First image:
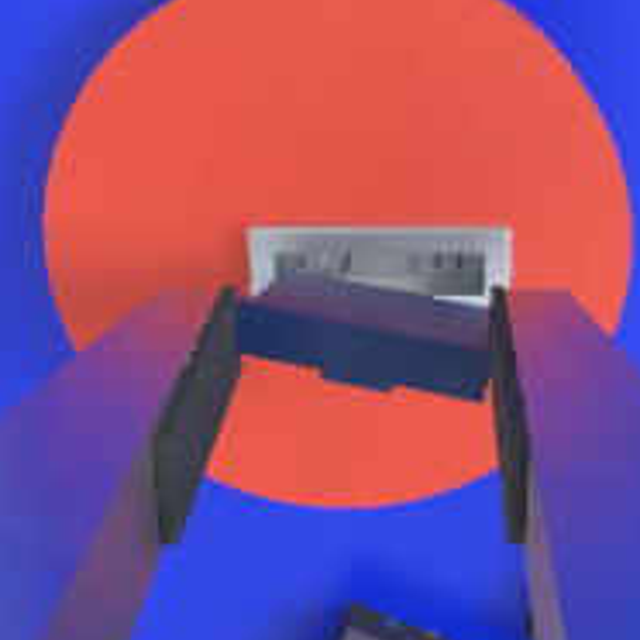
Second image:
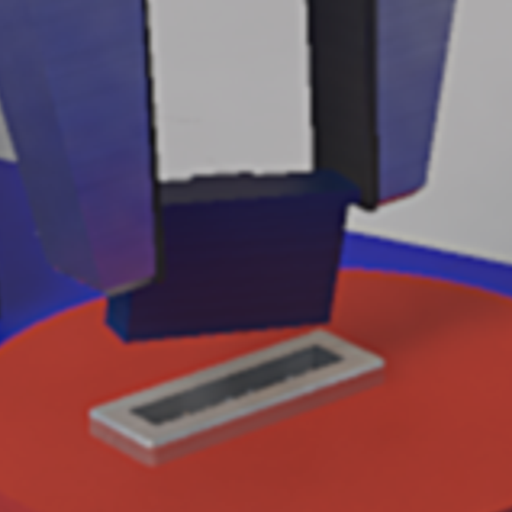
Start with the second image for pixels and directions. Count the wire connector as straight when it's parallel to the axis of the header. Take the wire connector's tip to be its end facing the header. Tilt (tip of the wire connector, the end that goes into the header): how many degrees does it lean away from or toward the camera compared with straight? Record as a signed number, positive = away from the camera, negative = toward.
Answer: 2°
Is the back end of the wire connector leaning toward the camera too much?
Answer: Yes
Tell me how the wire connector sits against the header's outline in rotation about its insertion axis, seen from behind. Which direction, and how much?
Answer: Clockwise, 9 degrees
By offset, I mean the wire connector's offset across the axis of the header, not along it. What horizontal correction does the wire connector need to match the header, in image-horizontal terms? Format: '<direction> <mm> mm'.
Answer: right 2 mm
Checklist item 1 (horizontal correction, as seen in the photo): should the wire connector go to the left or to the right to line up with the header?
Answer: Right
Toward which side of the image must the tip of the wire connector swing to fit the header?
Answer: Right
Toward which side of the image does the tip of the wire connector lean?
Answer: Left
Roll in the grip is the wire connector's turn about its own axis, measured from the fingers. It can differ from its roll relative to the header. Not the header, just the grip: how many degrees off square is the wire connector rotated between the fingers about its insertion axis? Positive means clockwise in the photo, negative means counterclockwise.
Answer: 9°
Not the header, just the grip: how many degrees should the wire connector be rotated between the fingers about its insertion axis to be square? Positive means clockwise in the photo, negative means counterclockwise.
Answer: -9°
